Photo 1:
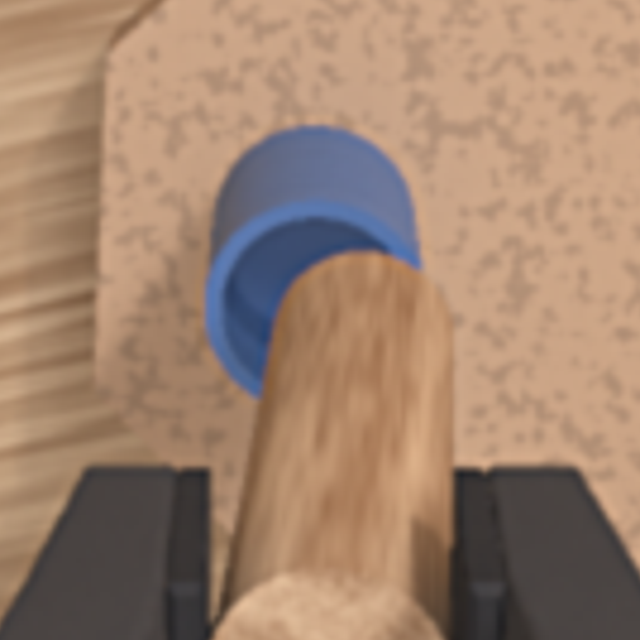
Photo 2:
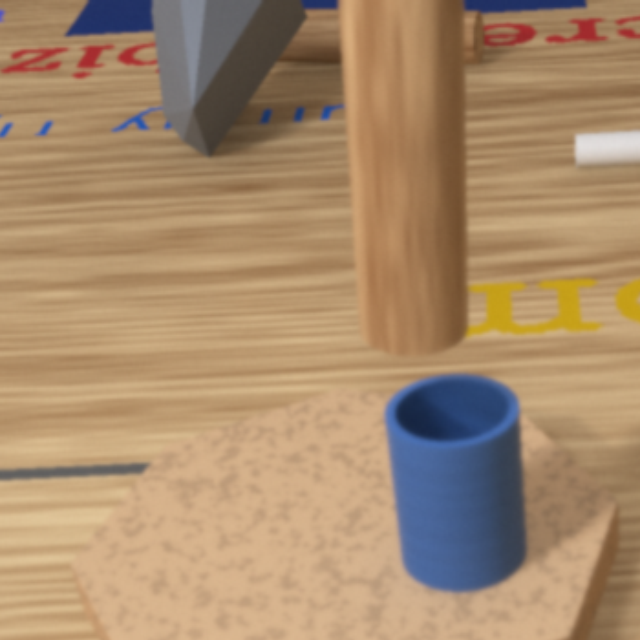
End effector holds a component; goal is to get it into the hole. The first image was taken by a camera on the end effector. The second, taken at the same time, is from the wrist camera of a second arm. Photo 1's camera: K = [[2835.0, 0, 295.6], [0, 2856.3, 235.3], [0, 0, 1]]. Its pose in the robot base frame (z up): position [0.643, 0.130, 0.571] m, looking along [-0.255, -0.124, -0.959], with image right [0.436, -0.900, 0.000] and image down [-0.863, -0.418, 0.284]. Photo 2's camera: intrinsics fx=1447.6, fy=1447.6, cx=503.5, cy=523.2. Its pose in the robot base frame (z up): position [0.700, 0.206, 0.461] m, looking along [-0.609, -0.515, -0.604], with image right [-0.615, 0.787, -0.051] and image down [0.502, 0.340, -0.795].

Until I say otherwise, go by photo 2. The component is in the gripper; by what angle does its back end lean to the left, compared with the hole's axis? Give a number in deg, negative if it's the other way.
-3.1

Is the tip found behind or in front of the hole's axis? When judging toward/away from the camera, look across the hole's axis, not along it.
in front

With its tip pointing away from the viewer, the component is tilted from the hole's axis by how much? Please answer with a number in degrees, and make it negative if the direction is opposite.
0.8
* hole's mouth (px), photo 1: (316,309)
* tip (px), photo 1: (363,339)
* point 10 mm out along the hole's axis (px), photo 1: (316,350)
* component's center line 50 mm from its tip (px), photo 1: (334,622)
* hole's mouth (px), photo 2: (451,409)
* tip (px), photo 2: (413,327)
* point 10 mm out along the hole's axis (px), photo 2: (446,342)
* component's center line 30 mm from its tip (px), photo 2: (404,92)
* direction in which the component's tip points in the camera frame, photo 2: [0.00, 0.79, 0.61]
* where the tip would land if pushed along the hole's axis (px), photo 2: (422,415)
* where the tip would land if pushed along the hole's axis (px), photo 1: (360,287)
